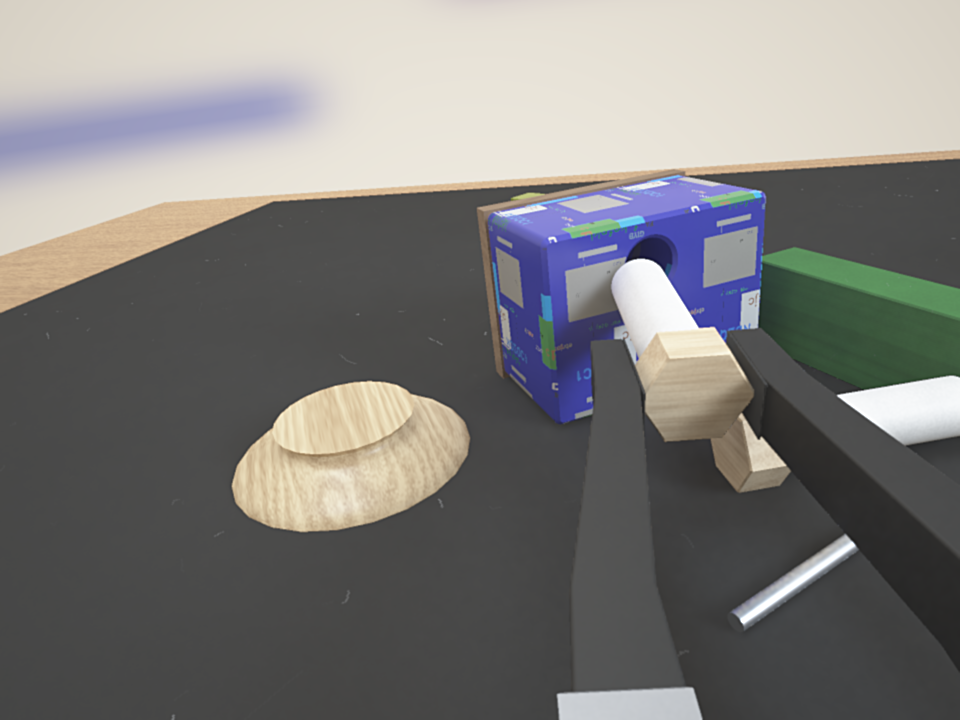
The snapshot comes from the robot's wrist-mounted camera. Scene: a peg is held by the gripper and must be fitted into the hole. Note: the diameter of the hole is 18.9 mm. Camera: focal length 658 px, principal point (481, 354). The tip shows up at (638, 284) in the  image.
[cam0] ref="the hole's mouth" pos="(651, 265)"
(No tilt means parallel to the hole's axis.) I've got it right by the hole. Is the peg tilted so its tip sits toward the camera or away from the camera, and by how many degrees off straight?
Tip away from the camera, 16°

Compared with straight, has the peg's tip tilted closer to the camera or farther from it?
Farther from the camera.

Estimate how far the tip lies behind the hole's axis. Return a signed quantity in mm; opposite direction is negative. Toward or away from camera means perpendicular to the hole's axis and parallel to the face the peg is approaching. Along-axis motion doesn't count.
-3.8

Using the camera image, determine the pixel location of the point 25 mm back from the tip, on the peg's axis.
(654, 316)

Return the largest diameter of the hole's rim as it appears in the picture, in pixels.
57

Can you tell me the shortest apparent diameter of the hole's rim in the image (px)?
45

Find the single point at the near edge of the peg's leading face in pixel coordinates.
(616, 272)

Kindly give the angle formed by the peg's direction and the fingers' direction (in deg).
0

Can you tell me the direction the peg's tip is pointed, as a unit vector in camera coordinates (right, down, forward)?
[0.01, -0.47, 0.88]

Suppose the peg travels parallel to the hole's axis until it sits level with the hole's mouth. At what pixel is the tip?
(632, 282)
